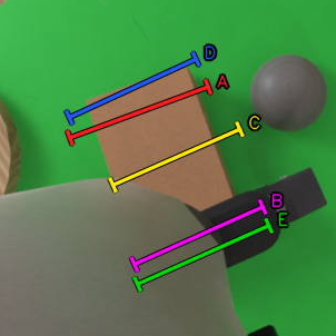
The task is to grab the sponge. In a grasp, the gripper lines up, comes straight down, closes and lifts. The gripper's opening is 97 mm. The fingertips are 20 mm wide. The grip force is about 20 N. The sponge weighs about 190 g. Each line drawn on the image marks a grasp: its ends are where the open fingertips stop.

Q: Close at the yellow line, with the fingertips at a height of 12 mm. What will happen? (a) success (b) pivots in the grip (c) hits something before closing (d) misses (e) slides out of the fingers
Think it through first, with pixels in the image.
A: Open fingertips: [112, 185] and [239, 129]
Way in: clear.
The fingers overlap it by 19 mm from their tips.
Width at the pads: 71 mm
Once gripped, the pads press on it head-on.
Weight: about 190 g
Center of mass: [167, 160], 0 mm horizontally from the middle of where it's gripped
The pads can hold that.
Answer: a
